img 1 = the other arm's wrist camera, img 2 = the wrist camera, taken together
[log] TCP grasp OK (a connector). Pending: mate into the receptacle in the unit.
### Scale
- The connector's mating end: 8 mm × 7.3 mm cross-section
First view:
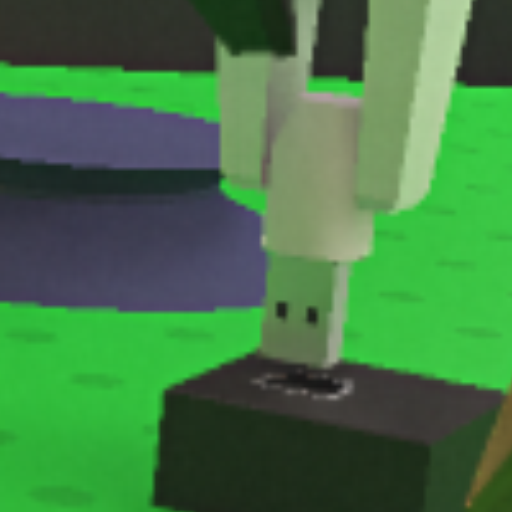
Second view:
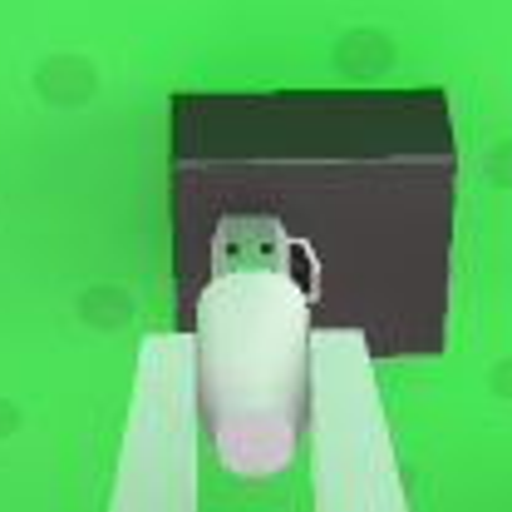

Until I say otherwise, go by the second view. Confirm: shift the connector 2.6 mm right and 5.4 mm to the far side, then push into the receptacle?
Yes. It's already straight, so go ahead.
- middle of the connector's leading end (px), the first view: (304, 358)
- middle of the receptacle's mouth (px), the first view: (307, 384)
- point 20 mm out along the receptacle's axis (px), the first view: (327, 205)
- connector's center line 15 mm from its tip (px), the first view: (318, 226)
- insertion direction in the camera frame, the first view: [-0.11, 0.98, 0.17]
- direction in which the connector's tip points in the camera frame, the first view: [-0.11, 0.98, 0.17]
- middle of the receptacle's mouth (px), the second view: (275, 270)
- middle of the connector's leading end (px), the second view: (249, 241)
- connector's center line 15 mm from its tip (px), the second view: (252, 337)
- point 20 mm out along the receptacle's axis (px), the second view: (280, 401)
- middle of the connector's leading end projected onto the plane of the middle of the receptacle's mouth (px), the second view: (249, 232)
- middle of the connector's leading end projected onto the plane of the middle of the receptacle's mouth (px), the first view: (302, 371)
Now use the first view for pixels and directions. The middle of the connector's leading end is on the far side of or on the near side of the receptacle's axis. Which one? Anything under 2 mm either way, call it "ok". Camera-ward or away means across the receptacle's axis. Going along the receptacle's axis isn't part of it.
far side
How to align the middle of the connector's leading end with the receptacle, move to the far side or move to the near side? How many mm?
near side, 6.0 mm
